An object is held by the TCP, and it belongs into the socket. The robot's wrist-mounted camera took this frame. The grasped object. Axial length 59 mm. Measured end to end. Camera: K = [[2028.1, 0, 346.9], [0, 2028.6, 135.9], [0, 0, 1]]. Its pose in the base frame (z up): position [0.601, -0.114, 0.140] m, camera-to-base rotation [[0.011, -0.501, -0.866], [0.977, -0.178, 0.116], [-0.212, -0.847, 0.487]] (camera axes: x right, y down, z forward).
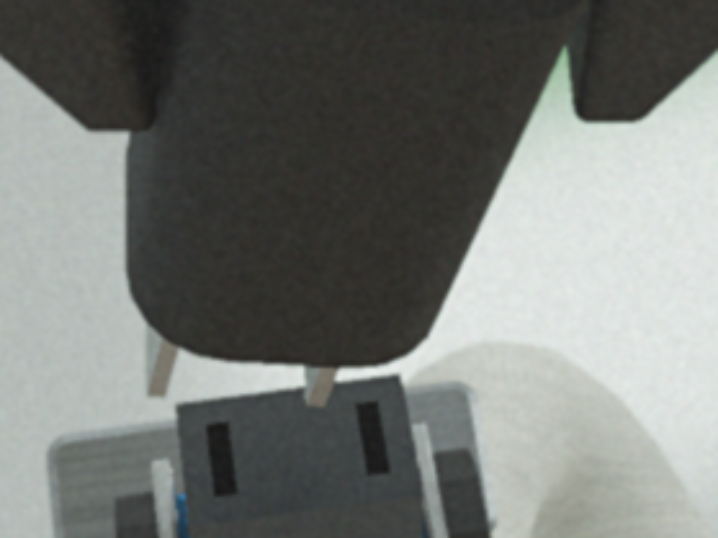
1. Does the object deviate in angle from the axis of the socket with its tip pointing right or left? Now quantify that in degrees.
Left, 13°
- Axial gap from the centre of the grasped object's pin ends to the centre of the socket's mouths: 10.3 mm
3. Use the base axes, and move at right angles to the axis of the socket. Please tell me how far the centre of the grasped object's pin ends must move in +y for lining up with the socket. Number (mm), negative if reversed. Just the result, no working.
4.3
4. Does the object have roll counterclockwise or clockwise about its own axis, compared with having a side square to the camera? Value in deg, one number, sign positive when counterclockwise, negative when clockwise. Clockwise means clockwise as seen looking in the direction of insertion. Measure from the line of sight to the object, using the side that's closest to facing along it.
18
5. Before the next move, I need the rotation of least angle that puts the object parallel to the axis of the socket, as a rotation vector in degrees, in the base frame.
[1, 0, -13]
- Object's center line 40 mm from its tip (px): [340, 50]
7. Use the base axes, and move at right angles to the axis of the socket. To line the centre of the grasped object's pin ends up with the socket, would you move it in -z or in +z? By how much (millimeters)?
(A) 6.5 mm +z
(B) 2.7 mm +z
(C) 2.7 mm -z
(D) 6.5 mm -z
C
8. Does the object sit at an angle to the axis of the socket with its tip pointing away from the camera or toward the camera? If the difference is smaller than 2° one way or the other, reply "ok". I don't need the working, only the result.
ok
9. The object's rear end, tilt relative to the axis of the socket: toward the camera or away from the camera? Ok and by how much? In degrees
Away, 1°
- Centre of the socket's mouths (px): [297, 448]
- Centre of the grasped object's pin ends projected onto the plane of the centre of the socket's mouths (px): [240, 429]
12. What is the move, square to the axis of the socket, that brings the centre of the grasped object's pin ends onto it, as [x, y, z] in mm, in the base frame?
[0.3, 4.3, -2.7]
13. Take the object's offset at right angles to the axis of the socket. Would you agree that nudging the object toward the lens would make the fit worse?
No
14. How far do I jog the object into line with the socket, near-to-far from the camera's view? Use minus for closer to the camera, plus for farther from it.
-2.2 mm
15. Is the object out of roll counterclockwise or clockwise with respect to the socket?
Clockwise
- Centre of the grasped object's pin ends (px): [233, 369]
